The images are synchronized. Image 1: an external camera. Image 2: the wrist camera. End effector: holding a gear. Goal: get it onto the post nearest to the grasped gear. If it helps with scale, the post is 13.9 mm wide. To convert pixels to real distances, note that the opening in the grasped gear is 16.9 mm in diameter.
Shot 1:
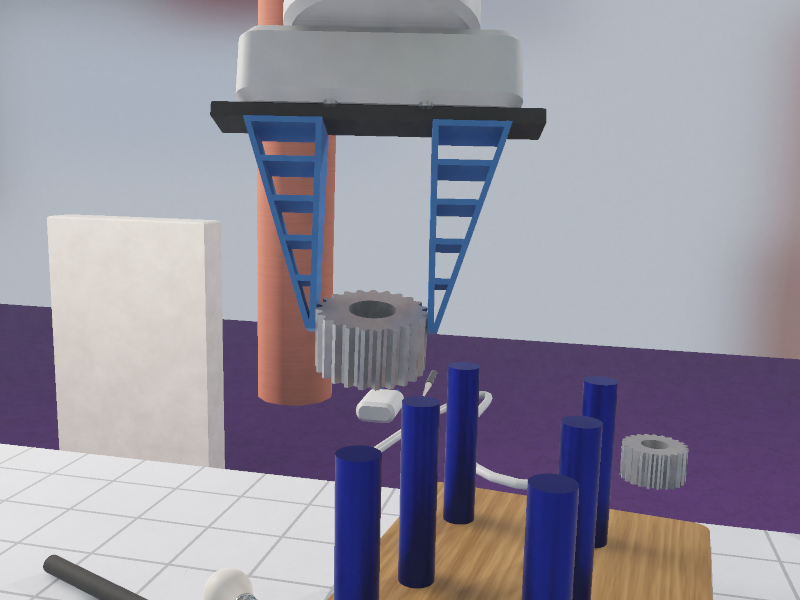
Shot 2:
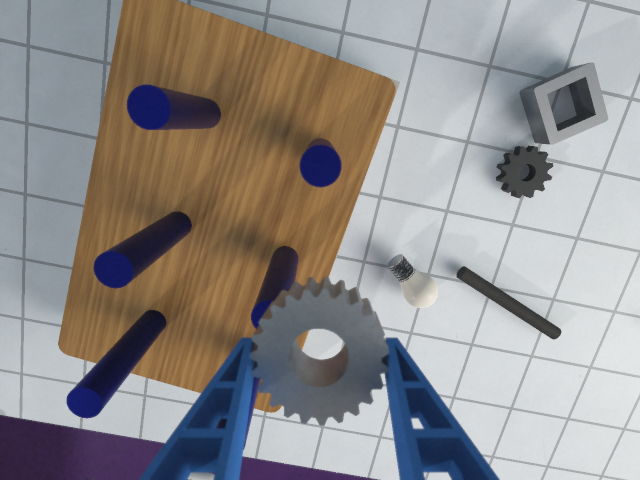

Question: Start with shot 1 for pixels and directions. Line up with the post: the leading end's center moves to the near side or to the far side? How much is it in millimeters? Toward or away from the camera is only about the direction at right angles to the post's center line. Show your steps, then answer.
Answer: Shot 1: leading end at (370, 365), post at (421, 401)
Shot 2: leading end at (321, 334), post at (269, 317)
Let g be the gap along the axis, d the offset away from shot 1's camera, and s the offset to the right in shot 1
s ≈ -18.6 mm
In shot 1 it looks 12.3 mm out along the axis: 0.96 g + 0.29 d + 0.01 s = 12.3
In shot 2 it looks 1.4 mm out along the axis: 0.45 g + 0.85 d + 0.26 s = 1.4
Solving: g = 12.8 mm, d = 0.5 mm
=> 0.5 mm to the near side
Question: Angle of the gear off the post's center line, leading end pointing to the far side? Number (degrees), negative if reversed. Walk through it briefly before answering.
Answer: If it were straight, the gear would be seen about 76° from end-on
It's seen about 65° from end-on
Its tail end leans 76 - 65 = 11° to the near side, so its leading end points to the far side
=> 11
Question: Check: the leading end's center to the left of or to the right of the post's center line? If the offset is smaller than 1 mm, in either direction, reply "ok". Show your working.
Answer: Leading end at (370, 365), post at (421, 401)
Gap along the axis ≈ 13.0 mm
Pushed straight on, it lands at (369, 400)
Its miss has a component of 51.4 px left
Scale that way ≈ 2.76 px/mm
Offset = 51.4 / 2.76 = 18.6 mm
=> left
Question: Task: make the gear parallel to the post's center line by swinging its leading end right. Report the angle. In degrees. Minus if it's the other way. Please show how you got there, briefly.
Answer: Leading end at (370, 365)
20 mm back along its center line: (372, 313)
If it were straight, that would be at (371, 310)
The difference has a component of 1.6 px right
At about 2.84 px/mm, that's 1.6 / 2.84 = 0.6 mm
Its tail end leans asin(0.6 / 20) = 2° that way, so its leading end points left
=> 2
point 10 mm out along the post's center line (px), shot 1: (421, 374)
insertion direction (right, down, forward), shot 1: [-0.02, 0.98, 0.17]
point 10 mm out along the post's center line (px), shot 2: (266, 330)
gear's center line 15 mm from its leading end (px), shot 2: (319, 350)
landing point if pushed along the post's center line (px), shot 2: (321, 317)
